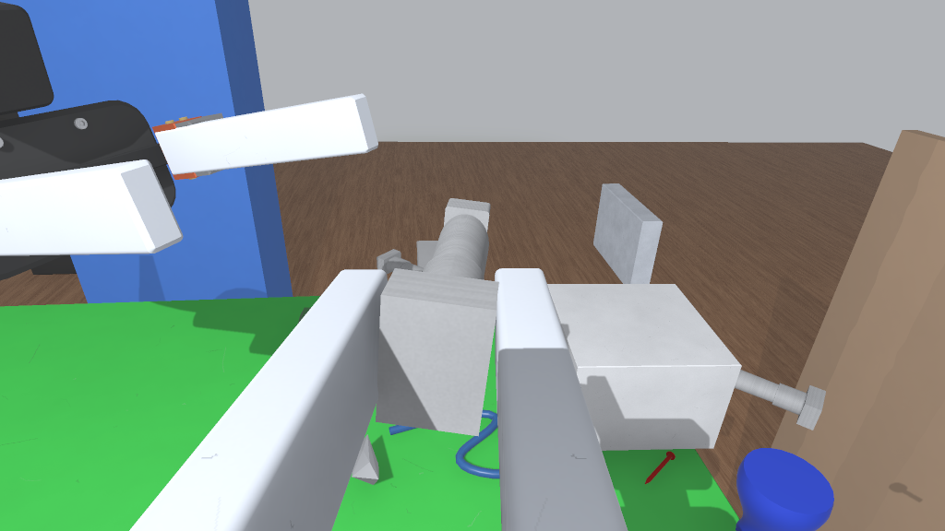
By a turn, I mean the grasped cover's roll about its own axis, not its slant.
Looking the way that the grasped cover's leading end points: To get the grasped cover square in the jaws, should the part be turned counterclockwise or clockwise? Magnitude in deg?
counterclockwise, 7°

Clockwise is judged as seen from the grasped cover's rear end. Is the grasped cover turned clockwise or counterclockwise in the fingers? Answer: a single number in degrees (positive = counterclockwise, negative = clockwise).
-7

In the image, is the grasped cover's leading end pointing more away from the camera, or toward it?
away

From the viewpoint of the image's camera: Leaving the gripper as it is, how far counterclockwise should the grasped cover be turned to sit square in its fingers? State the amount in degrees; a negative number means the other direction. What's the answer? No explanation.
+7
